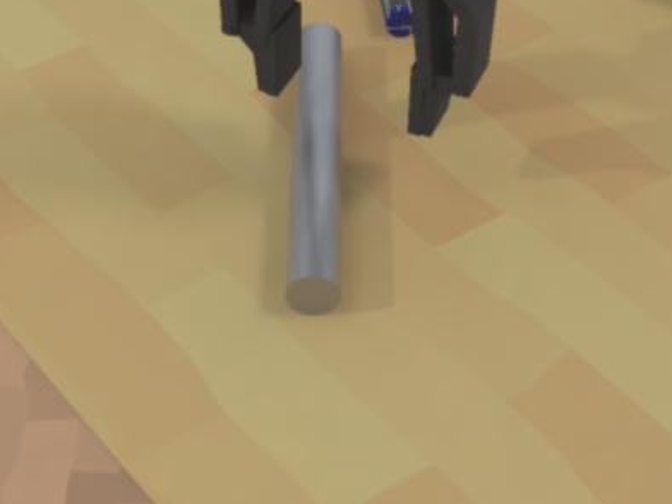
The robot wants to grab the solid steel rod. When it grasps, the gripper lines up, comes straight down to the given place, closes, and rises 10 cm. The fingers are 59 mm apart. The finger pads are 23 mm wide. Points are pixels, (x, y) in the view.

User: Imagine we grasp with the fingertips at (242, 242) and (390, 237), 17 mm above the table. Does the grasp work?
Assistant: No
